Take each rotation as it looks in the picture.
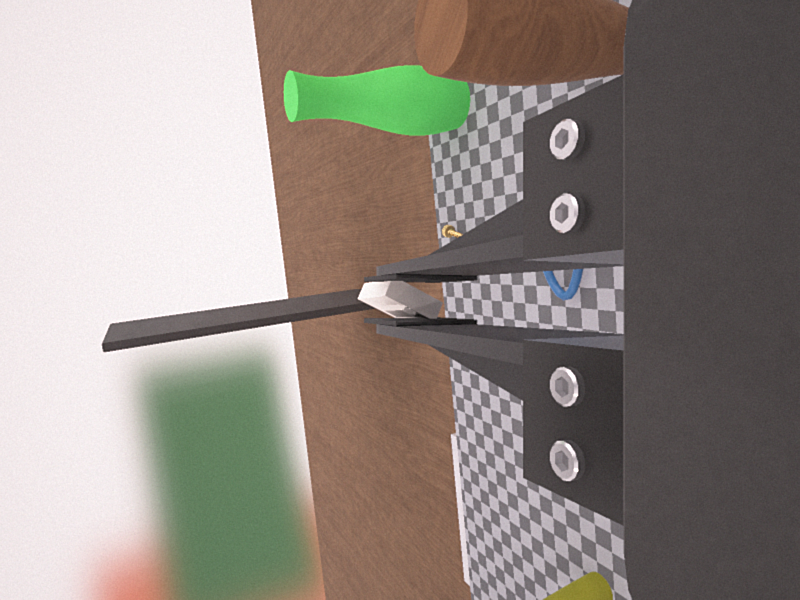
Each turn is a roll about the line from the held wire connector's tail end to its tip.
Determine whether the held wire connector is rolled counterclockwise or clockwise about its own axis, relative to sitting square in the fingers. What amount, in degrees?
clockwise, 25.1°
